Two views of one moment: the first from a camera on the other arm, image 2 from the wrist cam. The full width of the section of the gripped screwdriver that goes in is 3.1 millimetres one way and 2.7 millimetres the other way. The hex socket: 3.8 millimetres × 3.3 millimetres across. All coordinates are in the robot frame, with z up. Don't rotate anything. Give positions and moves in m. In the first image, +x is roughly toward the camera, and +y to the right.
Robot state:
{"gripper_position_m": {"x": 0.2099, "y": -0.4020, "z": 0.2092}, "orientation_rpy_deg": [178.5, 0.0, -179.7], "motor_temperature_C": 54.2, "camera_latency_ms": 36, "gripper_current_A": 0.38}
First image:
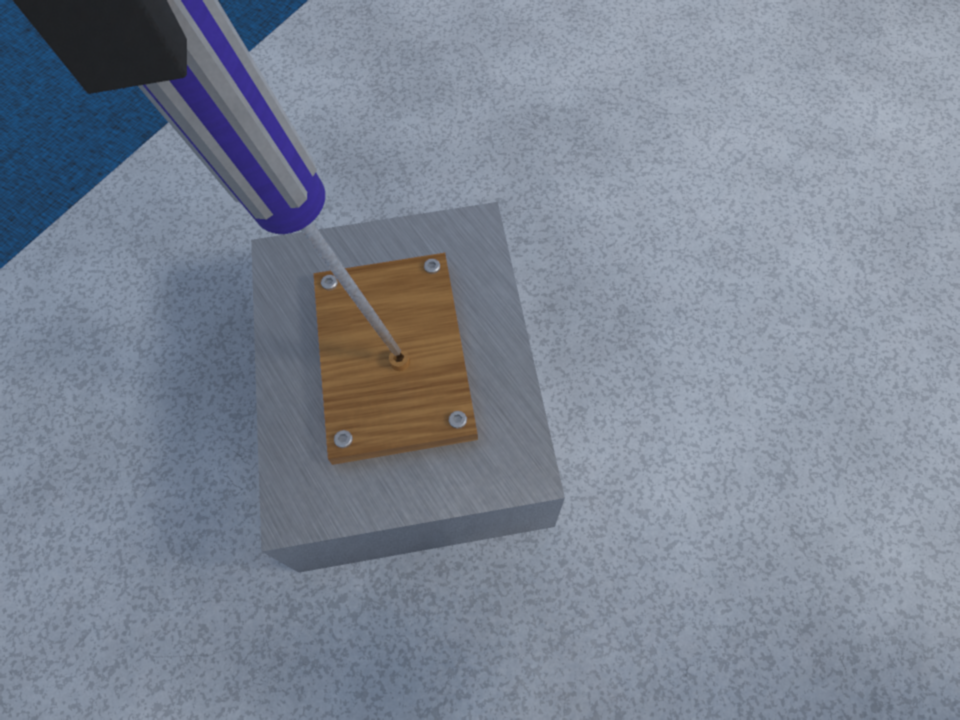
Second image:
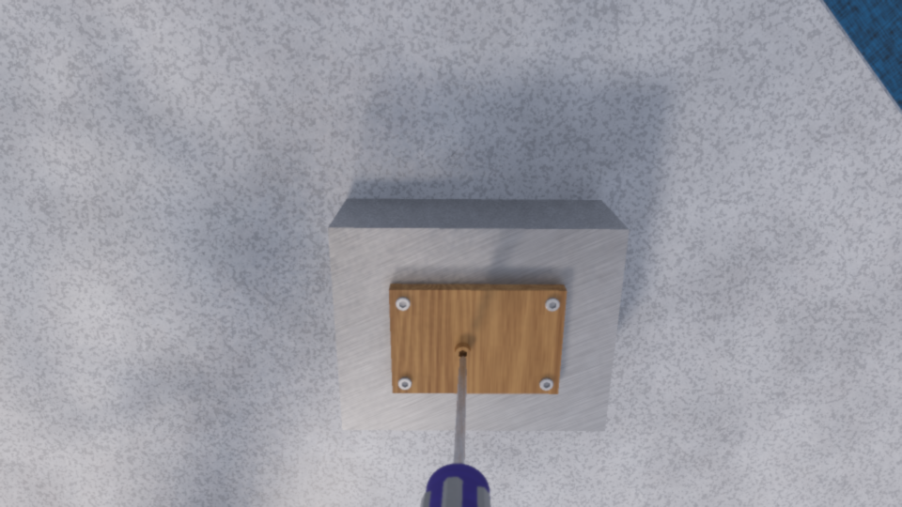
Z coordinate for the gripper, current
0.2092 m

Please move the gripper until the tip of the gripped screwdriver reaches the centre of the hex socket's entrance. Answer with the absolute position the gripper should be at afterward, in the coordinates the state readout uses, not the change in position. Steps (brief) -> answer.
Now at {"x": 0.2099, "y": -0.4020, "z": 0.2092}
Move by {"x": 0.0000, "y": 0.0001, "z": -0.0042}
x: 0.2099 + 0.0000 = 0.2099
y: -0.4020 + 0.0001 = -0.4019
z: 0.2092 - 0.0042 = 0.2050
Final answer: {"x": 0.2099, "y": -0.4019, "z": 0.2050}

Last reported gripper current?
0.38 A
